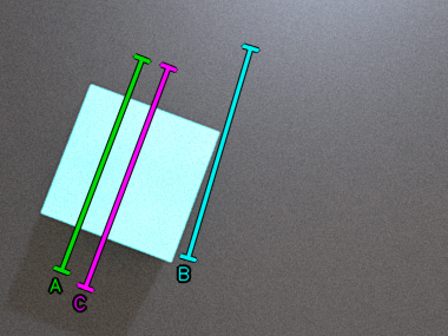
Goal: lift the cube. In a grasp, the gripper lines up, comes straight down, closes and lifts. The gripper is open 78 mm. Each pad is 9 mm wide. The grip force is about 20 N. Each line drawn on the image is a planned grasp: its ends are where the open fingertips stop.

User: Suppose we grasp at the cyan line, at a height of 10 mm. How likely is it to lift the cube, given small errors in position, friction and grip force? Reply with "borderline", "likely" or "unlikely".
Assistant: unlikely
